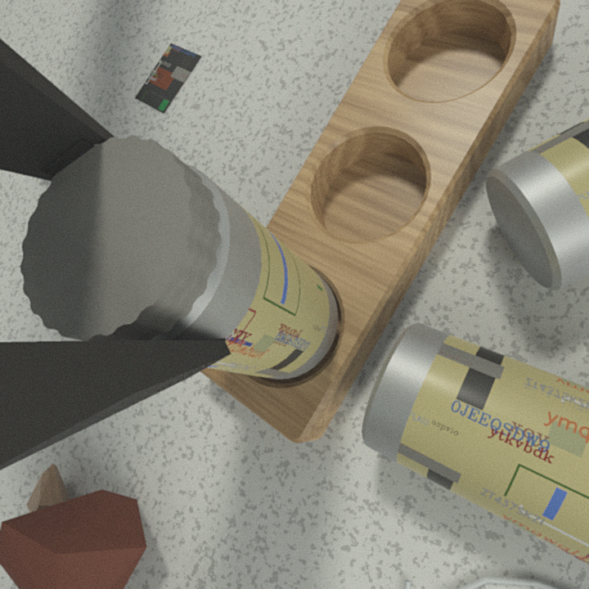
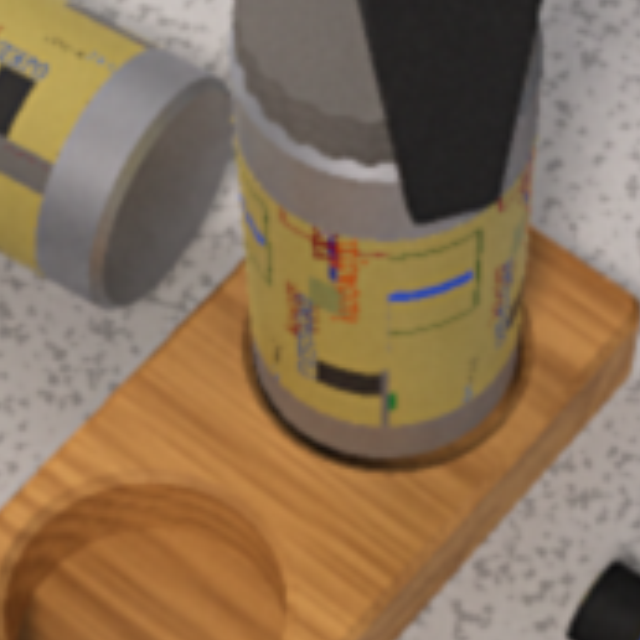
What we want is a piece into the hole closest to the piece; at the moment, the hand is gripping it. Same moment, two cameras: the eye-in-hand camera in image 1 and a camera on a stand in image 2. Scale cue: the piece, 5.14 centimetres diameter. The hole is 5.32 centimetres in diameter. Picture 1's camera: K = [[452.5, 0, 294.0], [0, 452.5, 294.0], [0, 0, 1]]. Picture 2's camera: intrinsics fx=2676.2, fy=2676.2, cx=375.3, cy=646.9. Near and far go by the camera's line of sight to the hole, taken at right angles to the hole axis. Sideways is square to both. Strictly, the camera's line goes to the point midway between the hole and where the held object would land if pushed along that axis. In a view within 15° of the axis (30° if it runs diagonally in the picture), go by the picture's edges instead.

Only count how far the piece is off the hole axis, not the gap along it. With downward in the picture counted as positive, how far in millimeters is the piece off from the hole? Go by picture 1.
-1 mm
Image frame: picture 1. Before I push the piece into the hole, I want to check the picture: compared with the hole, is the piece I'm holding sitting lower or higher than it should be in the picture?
higher
